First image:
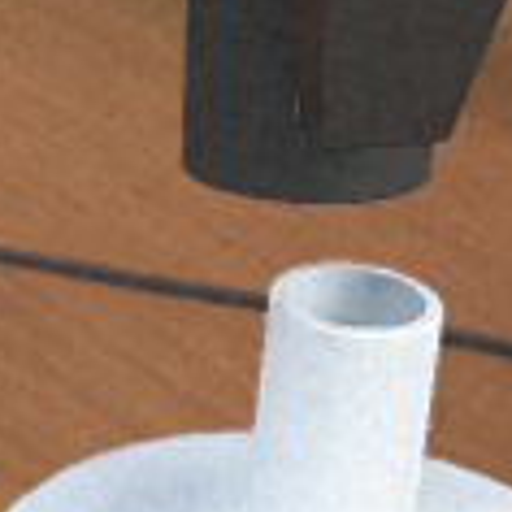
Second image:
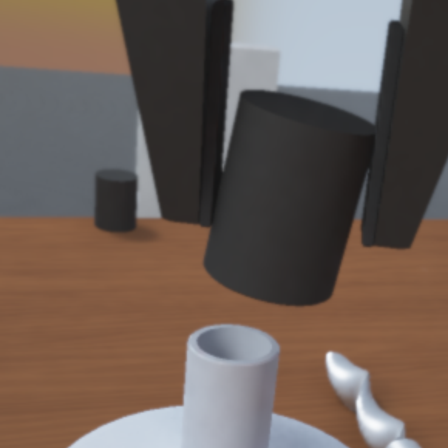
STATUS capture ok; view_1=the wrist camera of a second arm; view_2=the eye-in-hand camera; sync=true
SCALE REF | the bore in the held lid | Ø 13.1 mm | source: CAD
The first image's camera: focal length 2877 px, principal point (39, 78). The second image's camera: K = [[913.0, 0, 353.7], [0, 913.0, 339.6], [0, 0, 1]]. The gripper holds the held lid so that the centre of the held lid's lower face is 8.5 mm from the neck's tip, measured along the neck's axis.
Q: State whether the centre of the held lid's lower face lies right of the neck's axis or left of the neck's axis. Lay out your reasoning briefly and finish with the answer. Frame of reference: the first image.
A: Bottom at (305, 170), neck at (356, 297)
Gap along the axis ≈ 8.5 mm
Pushed straight on, it lands at (292, 279)
Its miss has a component of 65.9 px left
Scale that way ≈ 13.98 px/mm
Offset = 65.9 / 13.98 = 4.7 mm
Final answer: left
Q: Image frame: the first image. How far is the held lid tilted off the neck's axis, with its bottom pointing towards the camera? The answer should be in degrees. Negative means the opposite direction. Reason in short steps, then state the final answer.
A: If it were straight, the held lid would be seen about 68° from end-on
It's seen about 75° from end-on
Its rear end leans 75 - 68 = 7° farther from the camera, so its bottom points closer to the camera
Final answer: 7
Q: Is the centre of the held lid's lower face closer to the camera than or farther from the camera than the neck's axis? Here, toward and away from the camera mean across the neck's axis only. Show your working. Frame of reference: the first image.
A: The first image: bottom at (305, 170), neck at (356, 297)
The second image: bottom at (268, 278), neck at (234, 343)
Let g be the gap along the axis, d the offset away from the first image's camera, and s the offset to the right in the first image
s ≈ -4.7 mm
In the first image it looks 8.5 mm out along the axis: 0.91 g + 0.41 d + 0.01 s = 8.5
In the second image it looks 3.7 mm across the axis (right is positive): 0.89 d - 0.46 s = 3.7
Solving: g = 8.6 mm, d = 1.7 mm
Final answer: farther
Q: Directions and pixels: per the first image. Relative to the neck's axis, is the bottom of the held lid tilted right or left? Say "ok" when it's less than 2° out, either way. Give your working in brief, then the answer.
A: Bottom at (305, 170)
10 mm back along its center line: (311, 33)
If it were straight, that would be at (321, 38)
The difference has a component of 10.3 px left
At about 14.3 px/mm, that's 10.3 / 14.3 = 0.7 mm
Its rear end leans asin(0.7 / 10) = 4° that way, so its bottom points right
Final answer: right
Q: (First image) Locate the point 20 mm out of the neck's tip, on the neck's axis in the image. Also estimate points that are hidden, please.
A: (390, 35)
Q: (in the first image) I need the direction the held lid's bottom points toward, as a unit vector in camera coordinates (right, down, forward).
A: [-0.02, 0.97, 0.24]
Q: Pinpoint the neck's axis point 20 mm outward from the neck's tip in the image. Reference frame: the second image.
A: (247, 200)
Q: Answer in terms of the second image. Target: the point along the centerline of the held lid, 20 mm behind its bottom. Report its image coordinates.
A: (304, 133)
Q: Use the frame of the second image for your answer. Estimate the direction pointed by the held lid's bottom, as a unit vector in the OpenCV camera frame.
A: [-0.26, 0.88, 0.39]
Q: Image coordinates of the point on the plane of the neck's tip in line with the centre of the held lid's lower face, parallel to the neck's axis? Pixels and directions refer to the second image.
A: (262, 335)
